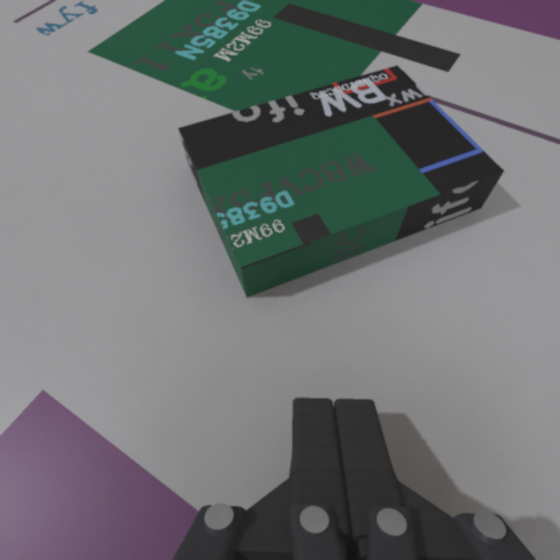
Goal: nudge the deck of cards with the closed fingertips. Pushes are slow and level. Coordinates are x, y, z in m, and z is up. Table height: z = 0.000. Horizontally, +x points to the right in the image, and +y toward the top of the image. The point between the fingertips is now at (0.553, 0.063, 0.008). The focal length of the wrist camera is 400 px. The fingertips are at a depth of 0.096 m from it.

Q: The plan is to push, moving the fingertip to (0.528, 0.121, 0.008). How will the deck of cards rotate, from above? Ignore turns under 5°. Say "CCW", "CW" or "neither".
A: CW
